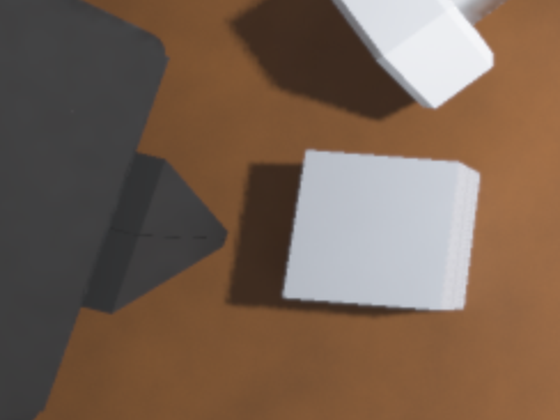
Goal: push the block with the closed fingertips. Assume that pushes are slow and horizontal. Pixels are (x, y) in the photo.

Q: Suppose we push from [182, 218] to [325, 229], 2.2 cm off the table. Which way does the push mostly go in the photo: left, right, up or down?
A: right

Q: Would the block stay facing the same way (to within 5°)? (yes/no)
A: yes
